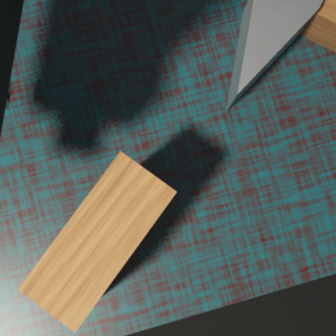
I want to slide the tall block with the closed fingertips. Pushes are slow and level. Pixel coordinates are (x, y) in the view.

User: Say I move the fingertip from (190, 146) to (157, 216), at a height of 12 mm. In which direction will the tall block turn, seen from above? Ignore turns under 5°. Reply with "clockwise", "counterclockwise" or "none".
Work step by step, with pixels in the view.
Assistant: In the view, it goes mostly down.
The center of mass is at (107, 237). Projected to the push's height, it's at (112, 235).
The push's line passes right of the center of mass.
Pushing down, right of the center of mass, turns it clockwise.
Answer: clockwise
